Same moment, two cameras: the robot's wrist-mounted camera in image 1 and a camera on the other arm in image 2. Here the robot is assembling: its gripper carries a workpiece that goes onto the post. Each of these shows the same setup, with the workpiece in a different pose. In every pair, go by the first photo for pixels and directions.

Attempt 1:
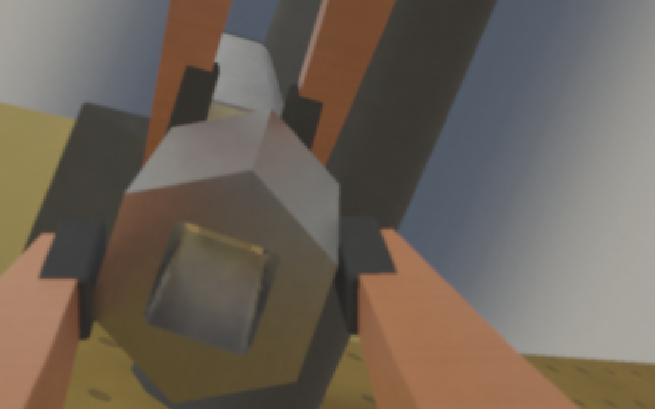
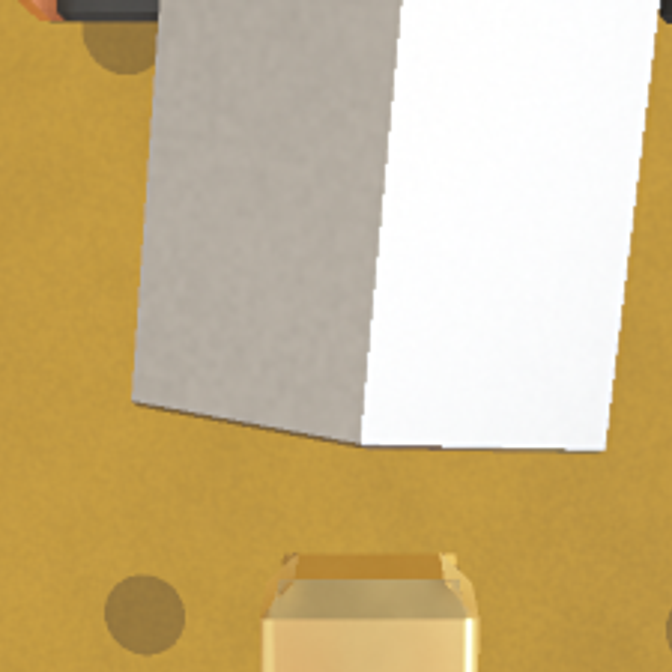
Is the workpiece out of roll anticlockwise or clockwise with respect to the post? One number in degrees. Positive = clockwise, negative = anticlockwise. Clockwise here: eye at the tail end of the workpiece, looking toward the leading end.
2.8
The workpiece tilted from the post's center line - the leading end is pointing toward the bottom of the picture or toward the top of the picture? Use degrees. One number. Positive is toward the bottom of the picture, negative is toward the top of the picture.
1.8
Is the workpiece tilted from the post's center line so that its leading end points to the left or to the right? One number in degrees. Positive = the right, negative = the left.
5.2
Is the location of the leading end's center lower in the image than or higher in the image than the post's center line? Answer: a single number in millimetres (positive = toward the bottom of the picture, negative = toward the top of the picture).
-5

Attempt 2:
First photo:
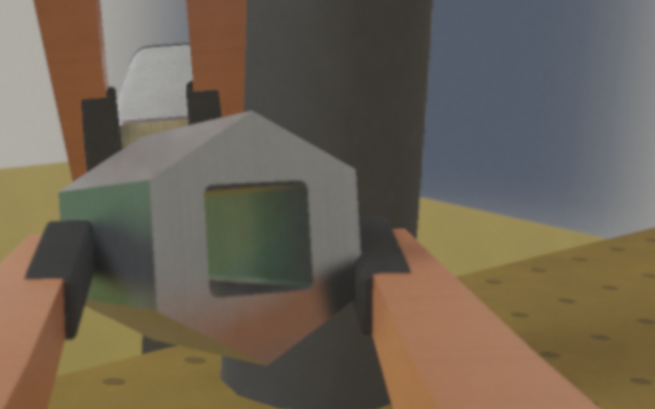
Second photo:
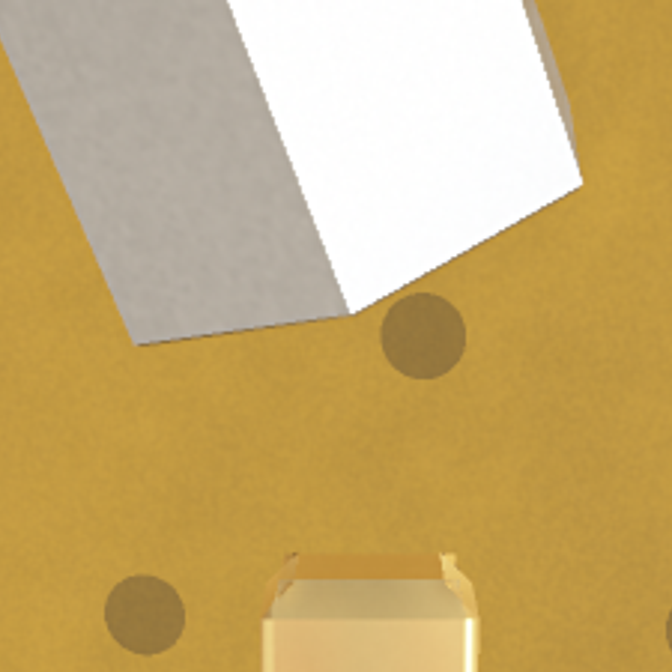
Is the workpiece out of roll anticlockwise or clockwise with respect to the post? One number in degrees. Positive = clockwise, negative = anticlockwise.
3.7
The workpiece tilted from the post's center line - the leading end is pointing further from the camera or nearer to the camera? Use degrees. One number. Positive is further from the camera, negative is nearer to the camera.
19.0
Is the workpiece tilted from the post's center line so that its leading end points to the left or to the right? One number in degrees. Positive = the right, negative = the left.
-16.6
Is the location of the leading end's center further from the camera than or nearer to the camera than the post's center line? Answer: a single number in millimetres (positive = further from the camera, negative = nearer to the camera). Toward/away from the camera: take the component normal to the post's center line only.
-4

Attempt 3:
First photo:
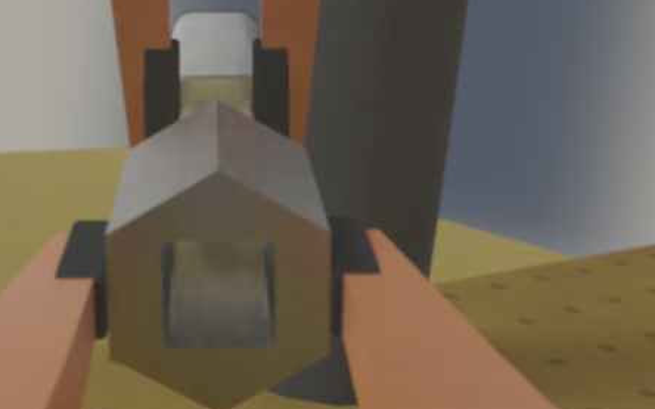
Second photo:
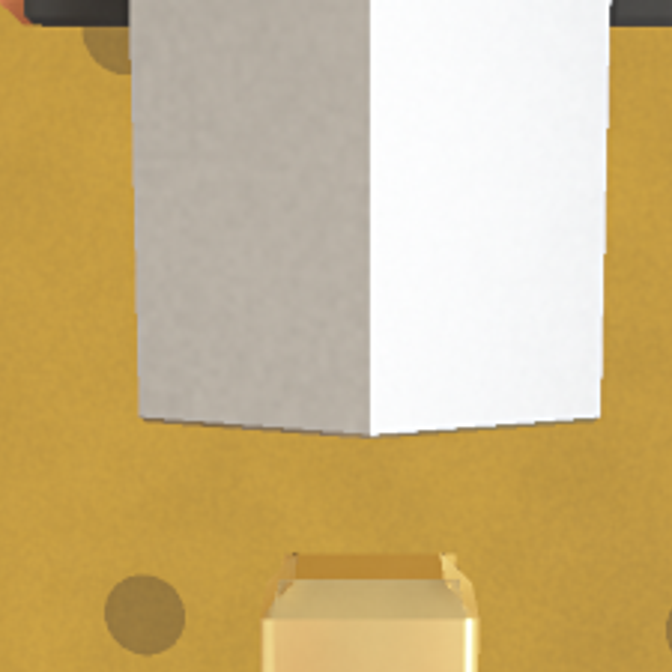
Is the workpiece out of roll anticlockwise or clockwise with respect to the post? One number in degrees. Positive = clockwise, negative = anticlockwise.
0.0
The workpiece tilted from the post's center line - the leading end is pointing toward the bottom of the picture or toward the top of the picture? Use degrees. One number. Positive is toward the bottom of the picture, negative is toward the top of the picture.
0.0
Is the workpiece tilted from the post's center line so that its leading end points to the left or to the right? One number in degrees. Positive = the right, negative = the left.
0.0
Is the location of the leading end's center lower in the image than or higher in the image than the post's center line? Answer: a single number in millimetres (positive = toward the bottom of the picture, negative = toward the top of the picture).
0

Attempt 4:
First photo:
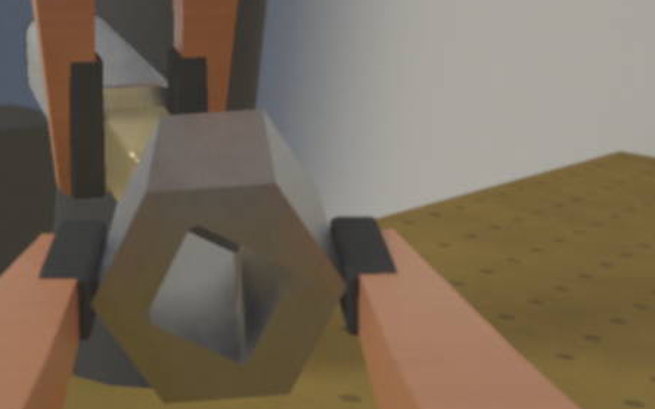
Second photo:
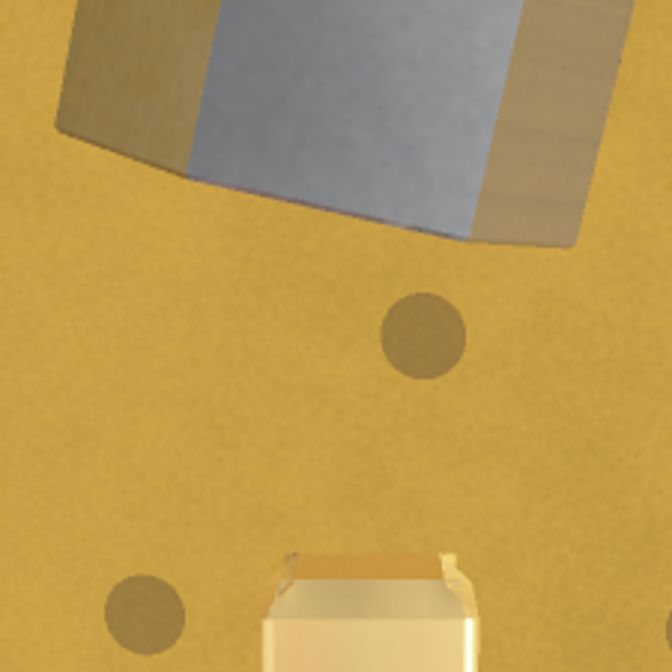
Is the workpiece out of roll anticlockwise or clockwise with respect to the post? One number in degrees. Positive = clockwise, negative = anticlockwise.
26.6
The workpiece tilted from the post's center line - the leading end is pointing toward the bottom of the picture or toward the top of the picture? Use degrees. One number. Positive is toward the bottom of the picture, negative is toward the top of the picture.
1.1
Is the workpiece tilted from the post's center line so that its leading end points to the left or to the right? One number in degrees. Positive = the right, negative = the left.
12.7
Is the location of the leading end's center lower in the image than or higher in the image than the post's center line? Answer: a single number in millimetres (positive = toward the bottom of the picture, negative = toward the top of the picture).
-4

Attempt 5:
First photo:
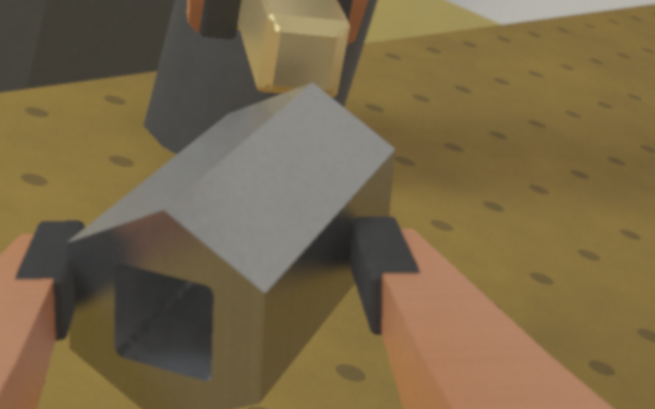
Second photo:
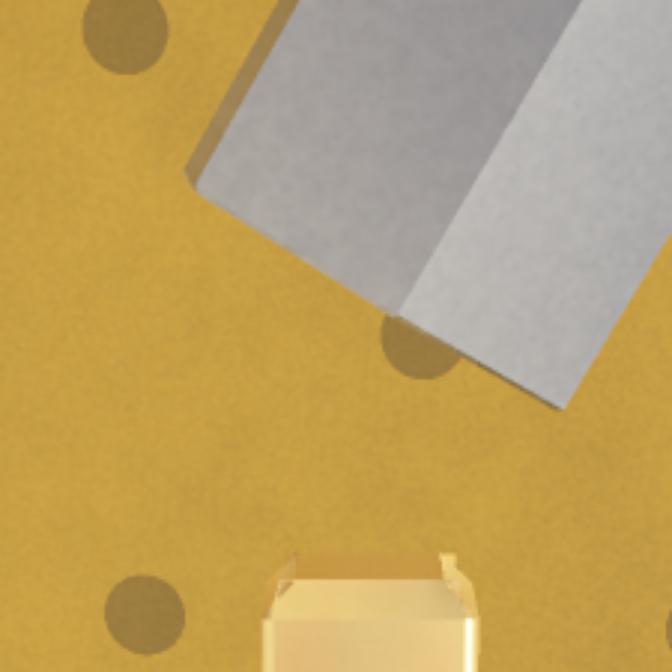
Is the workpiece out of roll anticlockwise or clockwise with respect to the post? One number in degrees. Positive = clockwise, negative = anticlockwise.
-6.4
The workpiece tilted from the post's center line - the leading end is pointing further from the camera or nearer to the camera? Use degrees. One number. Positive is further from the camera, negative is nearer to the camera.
13.3
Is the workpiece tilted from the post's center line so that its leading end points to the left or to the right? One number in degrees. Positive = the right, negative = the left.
28.2
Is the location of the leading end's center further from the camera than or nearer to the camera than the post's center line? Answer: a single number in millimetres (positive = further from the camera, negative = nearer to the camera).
11

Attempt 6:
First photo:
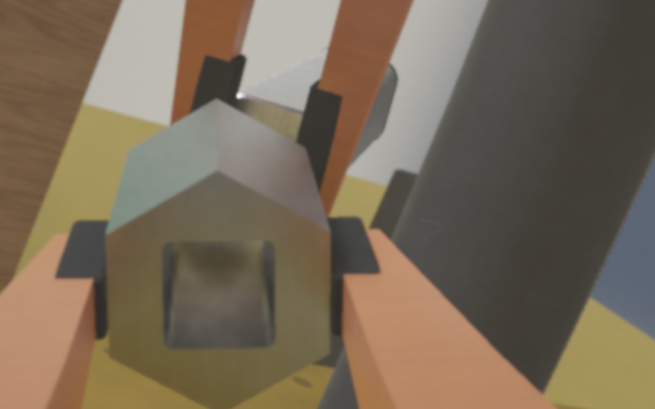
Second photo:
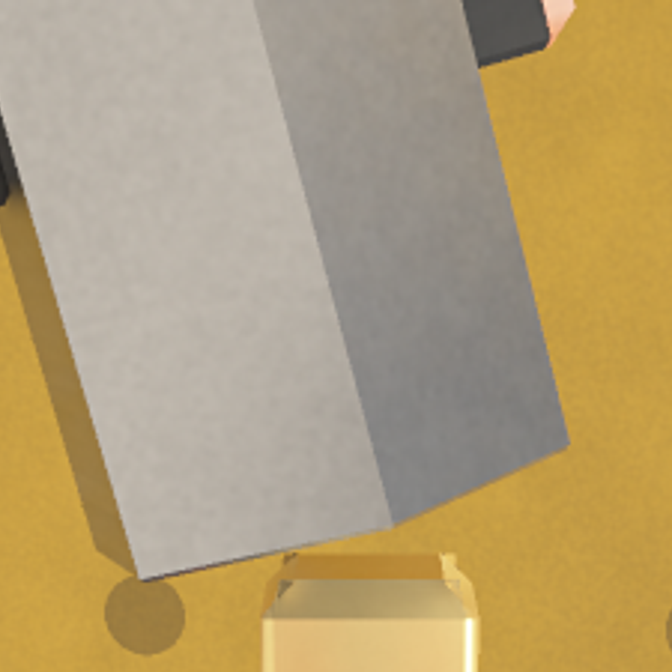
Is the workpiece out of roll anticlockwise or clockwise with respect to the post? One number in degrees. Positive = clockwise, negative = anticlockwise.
-14.9
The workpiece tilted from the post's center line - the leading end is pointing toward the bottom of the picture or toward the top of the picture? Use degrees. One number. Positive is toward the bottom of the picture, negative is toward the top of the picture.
-3.2
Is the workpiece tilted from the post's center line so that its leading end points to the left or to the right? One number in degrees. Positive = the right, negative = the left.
-14.7
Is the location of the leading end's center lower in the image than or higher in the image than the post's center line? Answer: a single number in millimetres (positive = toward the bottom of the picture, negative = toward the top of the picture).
-1
